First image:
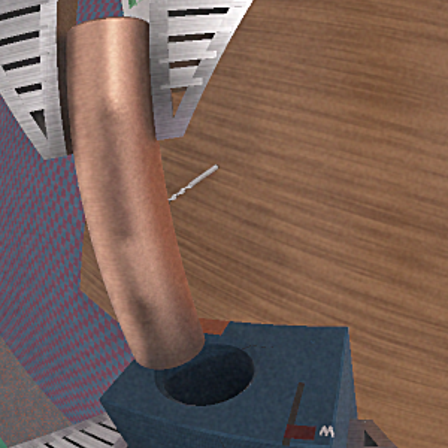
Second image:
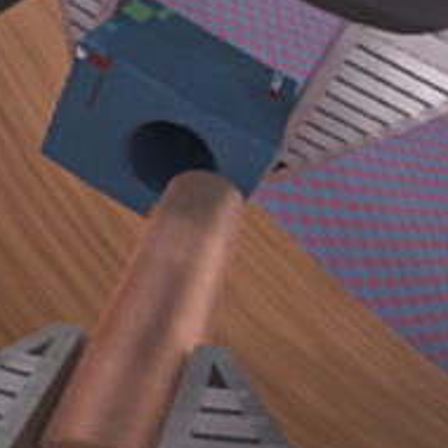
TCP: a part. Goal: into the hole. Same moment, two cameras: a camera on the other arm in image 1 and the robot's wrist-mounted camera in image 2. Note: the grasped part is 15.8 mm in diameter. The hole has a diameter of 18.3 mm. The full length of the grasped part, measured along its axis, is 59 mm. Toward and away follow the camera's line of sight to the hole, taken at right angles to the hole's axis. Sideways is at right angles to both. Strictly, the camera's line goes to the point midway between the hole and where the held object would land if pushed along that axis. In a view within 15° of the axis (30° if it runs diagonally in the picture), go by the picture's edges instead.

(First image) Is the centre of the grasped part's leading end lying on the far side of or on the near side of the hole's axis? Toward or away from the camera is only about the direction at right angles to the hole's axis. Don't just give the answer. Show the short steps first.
The first image: leading end at (168, 344), hole at (205, 367)
The second image: leading end at (204, 204), hole at (168, 164)
Let g be the gap along the axis, d the offset away from the first image's camera, and s the offset to the right in the first image
s ≈ -5.6 mm
In the first image it looks 6.2 mm out along the axis: 0.79 g + 0.61 d + 0.03 s = 6.2
In the second image it looks 9.9 mm across the axis (right is positive): 0.66 d - 0.75 s = 9.9
Solving: g = 1.4 mm, d = 8.6 mm
=> Far side
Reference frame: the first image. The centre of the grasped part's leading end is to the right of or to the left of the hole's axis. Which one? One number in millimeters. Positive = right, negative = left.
-5.6
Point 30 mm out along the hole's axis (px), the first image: (164, 212)
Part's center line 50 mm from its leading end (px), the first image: (110, 82)
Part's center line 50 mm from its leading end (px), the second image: (124, 416)
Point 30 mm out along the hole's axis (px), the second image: (108, 264)
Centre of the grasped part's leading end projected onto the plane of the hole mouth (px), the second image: (206, 200)
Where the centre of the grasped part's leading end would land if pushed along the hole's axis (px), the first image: (170, 349)
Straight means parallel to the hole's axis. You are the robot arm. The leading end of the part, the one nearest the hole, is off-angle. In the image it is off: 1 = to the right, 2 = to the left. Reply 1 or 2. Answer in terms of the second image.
2
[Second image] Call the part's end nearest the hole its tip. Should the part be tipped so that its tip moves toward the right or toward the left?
Its tip should move toward the right.
